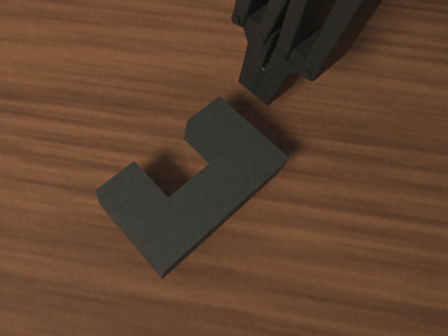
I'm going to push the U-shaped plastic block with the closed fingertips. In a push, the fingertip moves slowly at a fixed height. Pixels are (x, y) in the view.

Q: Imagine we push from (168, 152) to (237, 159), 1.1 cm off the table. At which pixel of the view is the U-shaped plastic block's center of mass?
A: (197, 186)

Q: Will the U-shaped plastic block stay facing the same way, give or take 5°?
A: No
